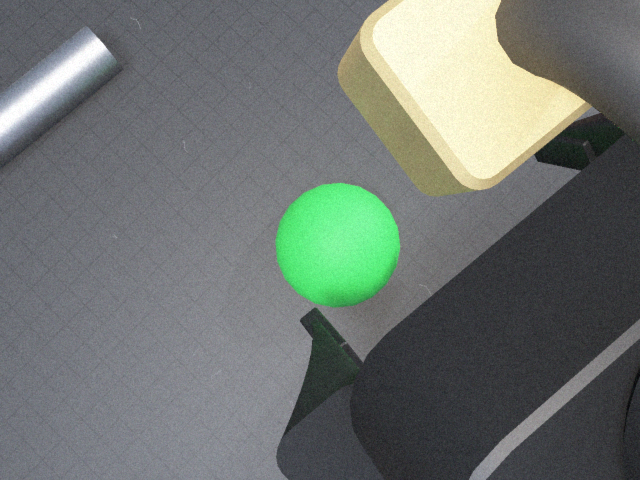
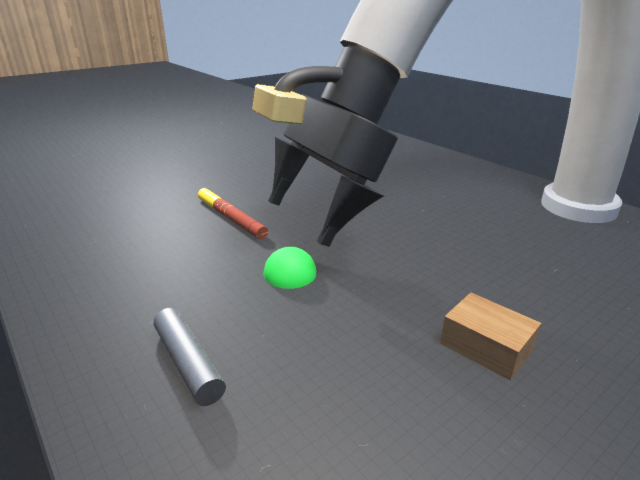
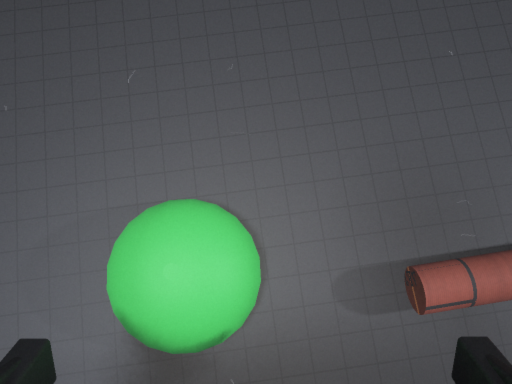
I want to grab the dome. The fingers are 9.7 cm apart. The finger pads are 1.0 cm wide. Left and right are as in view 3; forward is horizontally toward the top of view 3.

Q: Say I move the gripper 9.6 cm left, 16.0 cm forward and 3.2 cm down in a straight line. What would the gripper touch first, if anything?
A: The steel rod
